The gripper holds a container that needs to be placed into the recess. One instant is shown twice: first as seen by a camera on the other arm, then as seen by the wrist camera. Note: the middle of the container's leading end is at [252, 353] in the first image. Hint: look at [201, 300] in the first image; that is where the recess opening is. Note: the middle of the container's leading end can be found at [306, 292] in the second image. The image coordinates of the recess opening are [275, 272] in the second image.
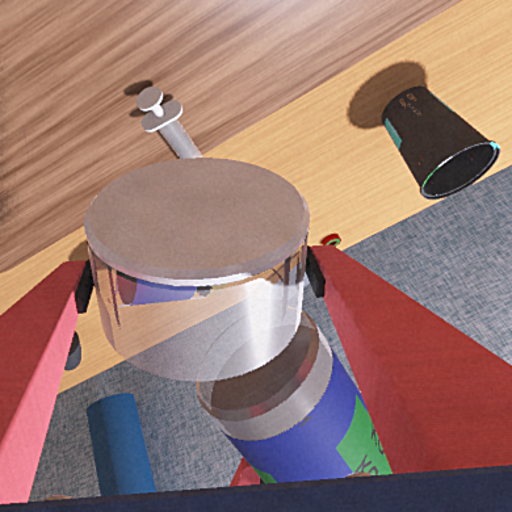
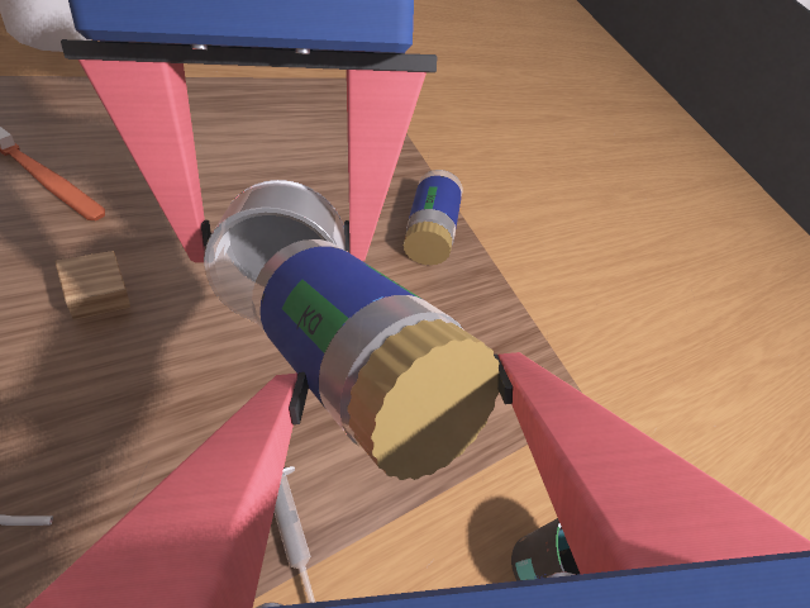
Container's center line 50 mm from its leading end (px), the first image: [322, 449]
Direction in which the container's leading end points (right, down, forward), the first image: [-0.52, -0.78, -0.35]
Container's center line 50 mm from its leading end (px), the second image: [371, 349]
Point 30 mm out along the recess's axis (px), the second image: [262, 312]
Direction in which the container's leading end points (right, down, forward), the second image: [-0.56, -0.38, 0.74]
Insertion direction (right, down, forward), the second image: [-0.07, -0.55, 0.83]
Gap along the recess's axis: 21 mm
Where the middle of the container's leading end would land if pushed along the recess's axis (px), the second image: [311, 266]
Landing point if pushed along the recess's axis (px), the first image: [253, 304]
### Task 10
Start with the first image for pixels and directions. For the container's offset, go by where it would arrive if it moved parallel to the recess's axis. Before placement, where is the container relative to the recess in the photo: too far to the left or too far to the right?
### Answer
It's too far to the right.
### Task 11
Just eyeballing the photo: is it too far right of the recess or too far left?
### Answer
It's too far right.
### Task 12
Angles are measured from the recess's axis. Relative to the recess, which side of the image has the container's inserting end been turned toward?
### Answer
Left
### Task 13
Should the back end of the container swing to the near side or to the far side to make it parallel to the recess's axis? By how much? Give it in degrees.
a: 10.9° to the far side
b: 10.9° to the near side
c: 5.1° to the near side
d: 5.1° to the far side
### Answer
d
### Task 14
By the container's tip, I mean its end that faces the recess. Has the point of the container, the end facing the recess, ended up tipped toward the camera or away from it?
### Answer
Away from it
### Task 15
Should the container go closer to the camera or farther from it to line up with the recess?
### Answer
Farther
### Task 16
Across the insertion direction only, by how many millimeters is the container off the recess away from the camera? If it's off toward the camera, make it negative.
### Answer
-2 mm
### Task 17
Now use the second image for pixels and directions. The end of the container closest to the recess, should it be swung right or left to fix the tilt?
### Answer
It should be swung right.
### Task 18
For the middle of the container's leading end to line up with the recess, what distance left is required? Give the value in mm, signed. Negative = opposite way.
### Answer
14
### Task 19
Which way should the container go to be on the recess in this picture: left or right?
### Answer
left
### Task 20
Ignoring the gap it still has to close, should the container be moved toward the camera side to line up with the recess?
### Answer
No
